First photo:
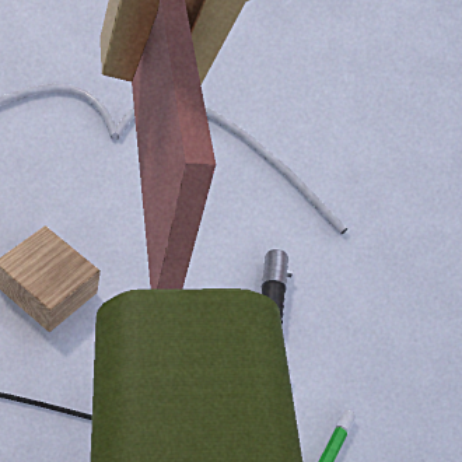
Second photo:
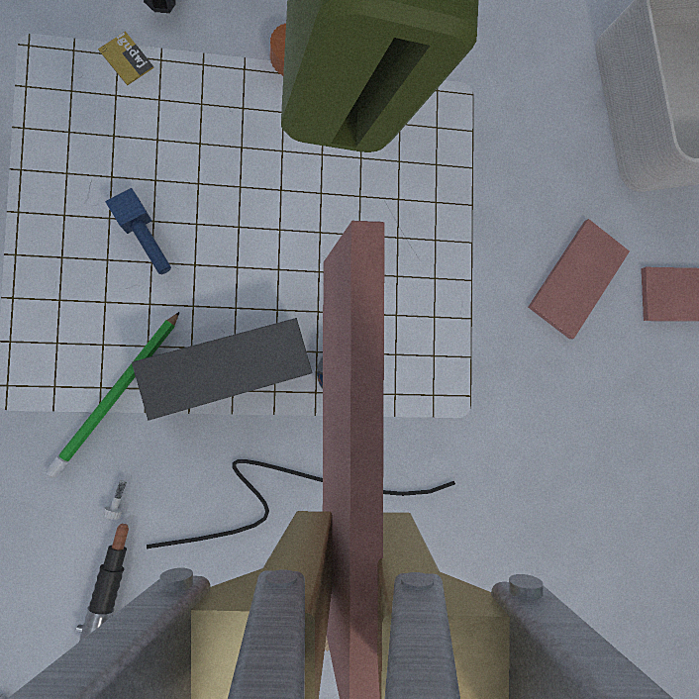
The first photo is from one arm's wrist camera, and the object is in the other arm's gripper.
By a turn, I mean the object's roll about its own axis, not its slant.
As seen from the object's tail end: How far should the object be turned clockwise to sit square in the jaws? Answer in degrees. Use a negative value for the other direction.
-10.3
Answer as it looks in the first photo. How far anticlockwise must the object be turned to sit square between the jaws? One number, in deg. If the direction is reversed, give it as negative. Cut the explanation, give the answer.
-10.3
